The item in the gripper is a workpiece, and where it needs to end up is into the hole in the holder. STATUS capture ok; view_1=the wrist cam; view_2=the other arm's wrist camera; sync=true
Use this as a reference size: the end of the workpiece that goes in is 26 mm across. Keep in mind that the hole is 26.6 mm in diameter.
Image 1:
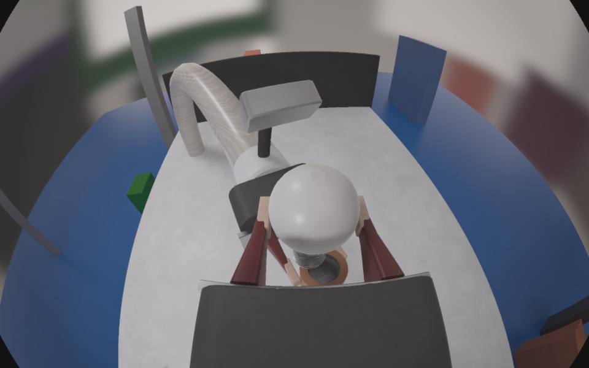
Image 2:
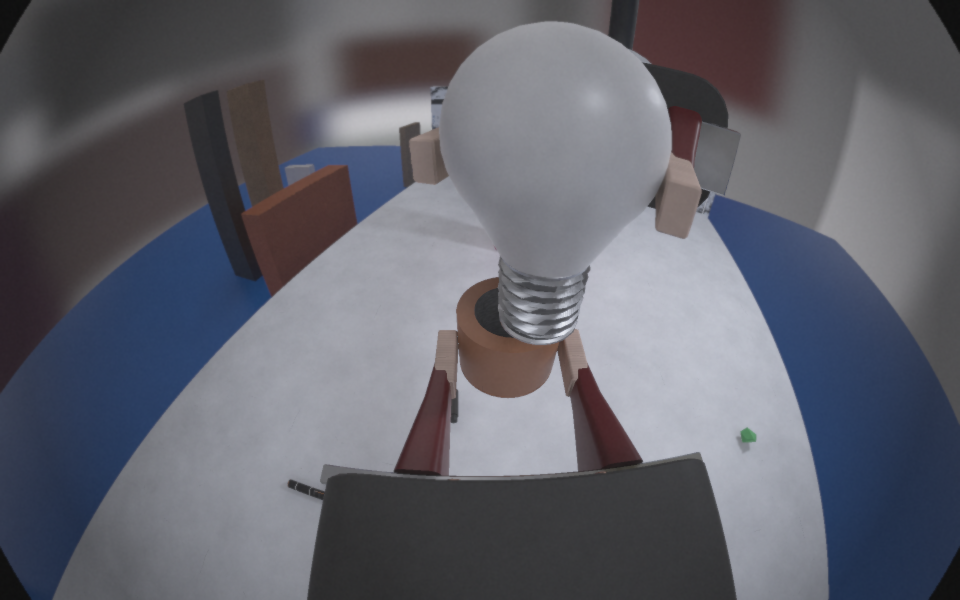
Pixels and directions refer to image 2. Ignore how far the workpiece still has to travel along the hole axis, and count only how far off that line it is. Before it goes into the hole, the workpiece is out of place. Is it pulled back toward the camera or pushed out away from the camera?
Pulled back
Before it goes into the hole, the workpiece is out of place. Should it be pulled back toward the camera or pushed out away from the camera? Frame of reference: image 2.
Pushed out
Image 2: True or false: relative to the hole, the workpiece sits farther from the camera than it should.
False
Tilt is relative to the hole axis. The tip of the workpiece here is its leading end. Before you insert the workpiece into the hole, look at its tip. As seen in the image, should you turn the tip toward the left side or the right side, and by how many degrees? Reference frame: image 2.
The left side, 1.6 degrees
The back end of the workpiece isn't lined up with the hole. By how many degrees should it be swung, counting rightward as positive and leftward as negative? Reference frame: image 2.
+1.6°
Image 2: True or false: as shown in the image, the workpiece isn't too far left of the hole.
True
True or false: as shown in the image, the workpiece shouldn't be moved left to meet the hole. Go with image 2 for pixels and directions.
False
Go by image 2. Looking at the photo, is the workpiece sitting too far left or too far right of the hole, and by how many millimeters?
Too far right, 9 mm
